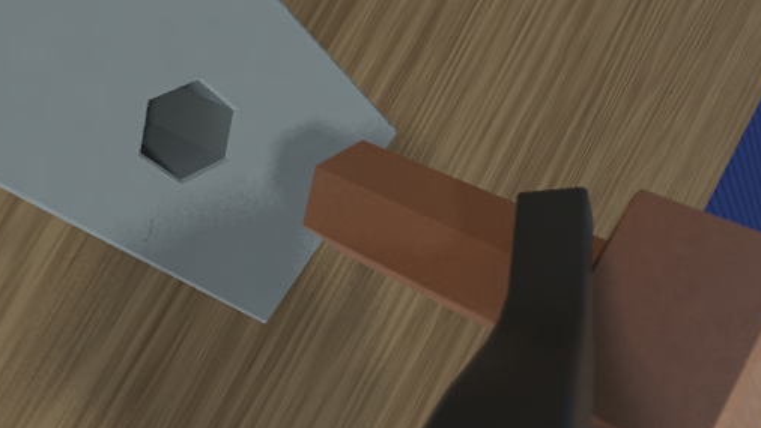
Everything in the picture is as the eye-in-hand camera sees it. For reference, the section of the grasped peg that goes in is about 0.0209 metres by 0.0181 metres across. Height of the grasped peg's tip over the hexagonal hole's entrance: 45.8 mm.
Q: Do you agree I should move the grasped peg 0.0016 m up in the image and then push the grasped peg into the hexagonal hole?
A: Not yet. That move goes the wrong way. Shift the grasped peg 0.0016 m down in the image. Then slide it straight in.
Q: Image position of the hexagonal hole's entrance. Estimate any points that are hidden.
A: (191, 131)
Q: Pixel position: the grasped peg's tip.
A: (349, 196)
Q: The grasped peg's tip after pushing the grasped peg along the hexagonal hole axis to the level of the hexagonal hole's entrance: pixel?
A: (195, 125)
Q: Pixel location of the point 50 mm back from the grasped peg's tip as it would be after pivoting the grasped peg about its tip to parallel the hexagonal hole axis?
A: (581, 303)
